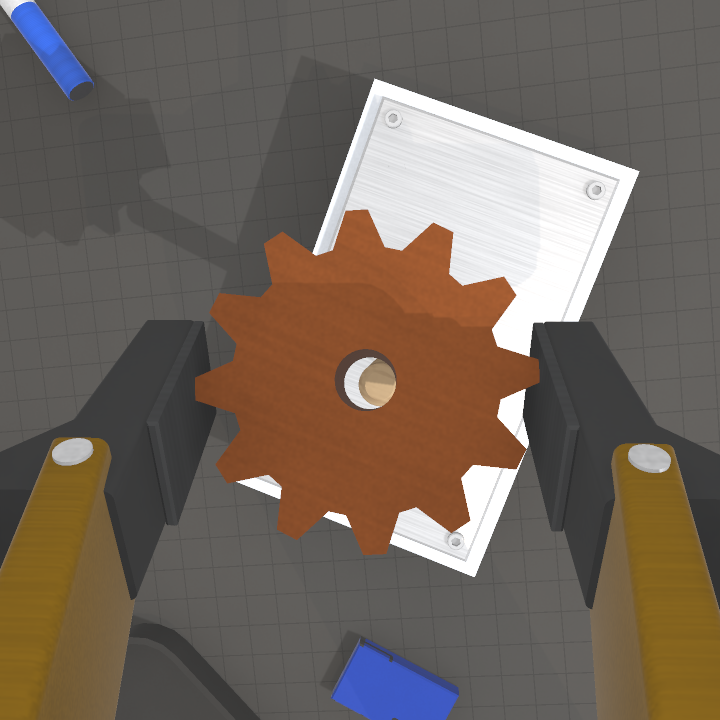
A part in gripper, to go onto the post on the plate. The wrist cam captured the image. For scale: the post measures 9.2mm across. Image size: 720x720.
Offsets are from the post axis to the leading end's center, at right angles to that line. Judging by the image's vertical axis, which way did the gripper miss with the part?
Up
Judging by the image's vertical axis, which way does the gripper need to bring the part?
Down
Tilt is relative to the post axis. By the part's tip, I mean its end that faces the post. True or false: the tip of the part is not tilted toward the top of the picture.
True
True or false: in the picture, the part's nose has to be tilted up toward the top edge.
True
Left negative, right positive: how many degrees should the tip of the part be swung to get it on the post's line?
4°
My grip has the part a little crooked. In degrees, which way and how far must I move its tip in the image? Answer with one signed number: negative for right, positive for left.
-4°
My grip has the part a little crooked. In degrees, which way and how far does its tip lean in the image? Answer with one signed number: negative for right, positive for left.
4°
